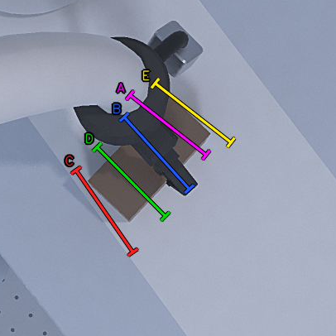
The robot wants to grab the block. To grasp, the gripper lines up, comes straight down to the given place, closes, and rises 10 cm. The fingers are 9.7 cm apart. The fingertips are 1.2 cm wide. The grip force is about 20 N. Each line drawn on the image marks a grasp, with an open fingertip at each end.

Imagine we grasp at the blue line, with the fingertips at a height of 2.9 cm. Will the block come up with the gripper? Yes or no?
Yes
